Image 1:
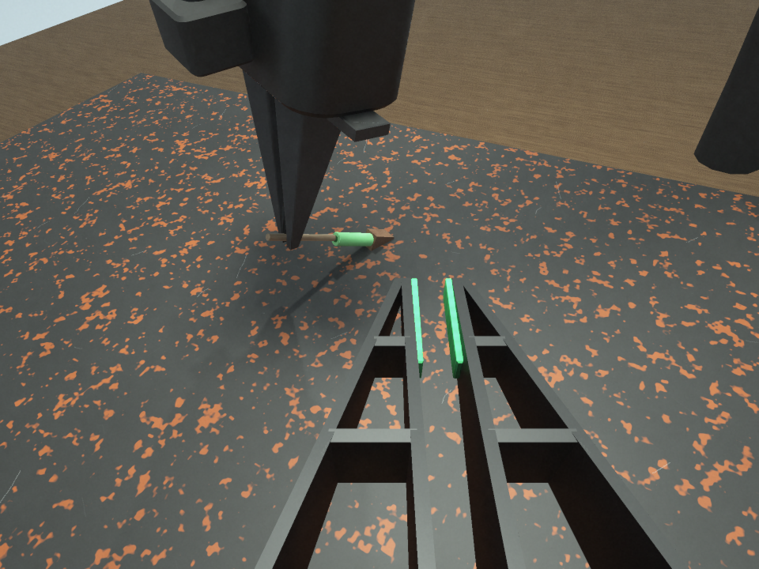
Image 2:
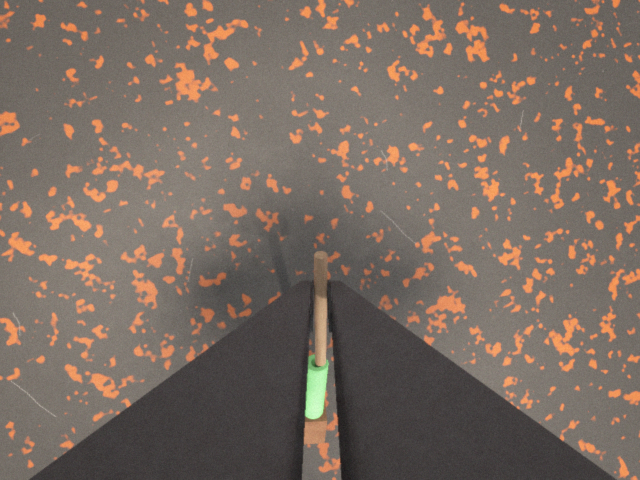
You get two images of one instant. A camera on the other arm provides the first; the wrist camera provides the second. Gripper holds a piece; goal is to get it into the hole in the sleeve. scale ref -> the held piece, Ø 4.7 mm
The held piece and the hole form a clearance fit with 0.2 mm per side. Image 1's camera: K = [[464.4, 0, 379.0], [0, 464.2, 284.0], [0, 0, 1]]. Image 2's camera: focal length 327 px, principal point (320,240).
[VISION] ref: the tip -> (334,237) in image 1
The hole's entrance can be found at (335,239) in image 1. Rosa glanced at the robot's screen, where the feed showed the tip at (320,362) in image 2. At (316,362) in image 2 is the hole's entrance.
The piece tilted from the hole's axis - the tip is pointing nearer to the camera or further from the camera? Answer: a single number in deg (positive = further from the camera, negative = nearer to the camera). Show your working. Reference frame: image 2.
If it were straight, the piece would be seen about 40° from end-on
It's seen about 38° from end-on
Its tail end leans 40 - 38 = 2° nearer to the camera, so its tip points further from the camera
Answer: +2
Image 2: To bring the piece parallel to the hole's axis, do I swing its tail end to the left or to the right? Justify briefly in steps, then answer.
Tip at (320,362)
50 mm back along its center line: (320,268)
If it were straight, that would be at (329,266)
The difference has a component of 8.8 px to the left
At about 2.82 px/mm, that's 8.8 / 2.82 = 3.1 mm
Its tail end leans asin(3.1 / 50) = 4° that way, so its tip points to the right
Answer: Right
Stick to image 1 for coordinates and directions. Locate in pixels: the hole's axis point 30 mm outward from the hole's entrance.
(300,238)
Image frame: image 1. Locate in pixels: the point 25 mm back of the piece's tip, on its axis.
(306,237)
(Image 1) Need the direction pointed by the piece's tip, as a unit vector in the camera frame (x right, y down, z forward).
[0.68, -0.07, 0.73]
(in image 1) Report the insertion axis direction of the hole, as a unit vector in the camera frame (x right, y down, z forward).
[0.73, -0.05, 0.68]
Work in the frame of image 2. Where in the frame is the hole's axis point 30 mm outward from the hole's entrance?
(321,309)
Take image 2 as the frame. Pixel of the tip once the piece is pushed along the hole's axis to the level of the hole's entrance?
(320,362)
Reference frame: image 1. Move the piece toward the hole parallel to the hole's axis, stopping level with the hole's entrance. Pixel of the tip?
(334,237)
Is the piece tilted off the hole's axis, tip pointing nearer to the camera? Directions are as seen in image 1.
No
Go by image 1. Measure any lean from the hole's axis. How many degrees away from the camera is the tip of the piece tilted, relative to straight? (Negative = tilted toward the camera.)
4°
